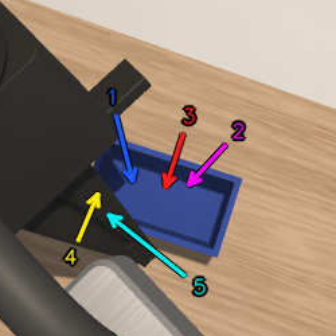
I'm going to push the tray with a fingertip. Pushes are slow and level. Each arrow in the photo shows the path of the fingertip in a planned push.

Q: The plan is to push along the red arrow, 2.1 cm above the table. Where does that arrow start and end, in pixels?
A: From (182, 134) to (166, 186)

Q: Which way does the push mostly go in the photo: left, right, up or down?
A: down

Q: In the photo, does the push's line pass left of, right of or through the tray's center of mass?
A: Through it

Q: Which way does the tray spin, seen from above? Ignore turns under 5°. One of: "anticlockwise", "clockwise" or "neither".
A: neither
